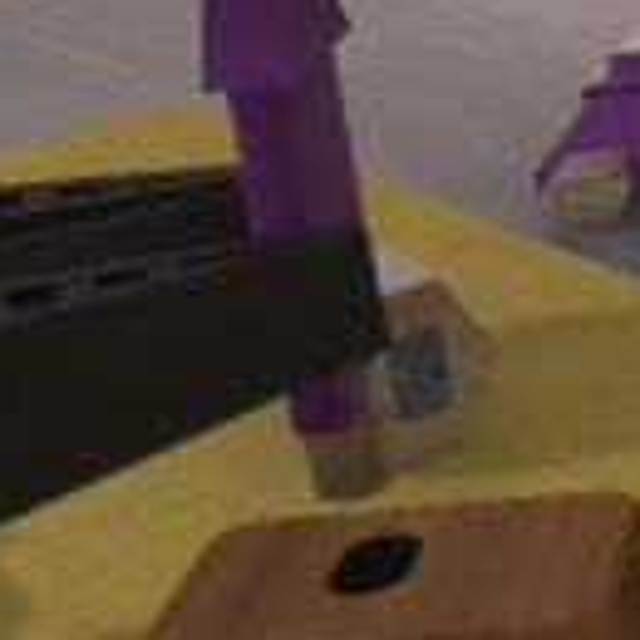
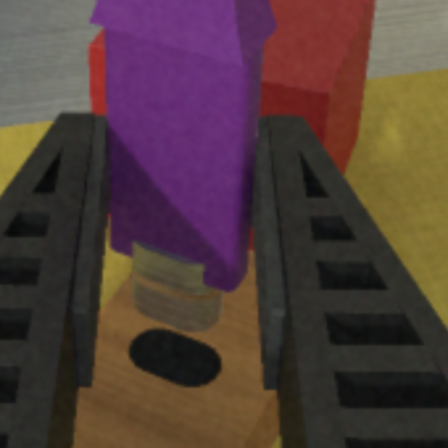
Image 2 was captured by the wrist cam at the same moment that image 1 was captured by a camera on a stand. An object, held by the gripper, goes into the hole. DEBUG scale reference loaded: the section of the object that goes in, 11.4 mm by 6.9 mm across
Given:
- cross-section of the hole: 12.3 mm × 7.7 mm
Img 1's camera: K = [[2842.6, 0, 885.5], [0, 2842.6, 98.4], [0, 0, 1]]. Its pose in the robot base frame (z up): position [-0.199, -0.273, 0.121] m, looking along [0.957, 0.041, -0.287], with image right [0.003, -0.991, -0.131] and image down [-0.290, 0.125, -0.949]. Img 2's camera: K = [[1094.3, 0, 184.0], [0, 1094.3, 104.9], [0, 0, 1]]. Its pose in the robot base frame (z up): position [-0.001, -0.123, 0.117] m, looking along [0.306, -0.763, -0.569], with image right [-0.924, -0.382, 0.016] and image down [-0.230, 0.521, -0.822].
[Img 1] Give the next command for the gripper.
It's lined up and straight, so guide it straight in.

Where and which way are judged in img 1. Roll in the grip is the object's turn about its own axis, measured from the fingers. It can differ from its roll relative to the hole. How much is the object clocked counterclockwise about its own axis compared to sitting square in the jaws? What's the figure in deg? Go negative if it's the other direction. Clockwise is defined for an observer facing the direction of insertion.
-27
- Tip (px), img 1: x=359, y=476
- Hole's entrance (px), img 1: x=374, y=563
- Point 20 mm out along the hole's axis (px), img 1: x=333, y=359
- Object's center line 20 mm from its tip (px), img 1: x=319, y=268
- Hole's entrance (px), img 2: x=174, y=357
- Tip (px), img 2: x=176, y=306
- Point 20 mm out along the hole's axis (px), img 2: x=176, y=236
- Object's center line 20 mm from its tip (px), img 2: x=179, y=175
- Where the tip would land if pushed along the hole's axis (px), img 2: x=175, y=355
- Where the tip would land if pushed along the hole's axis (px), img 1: x=377, y=563
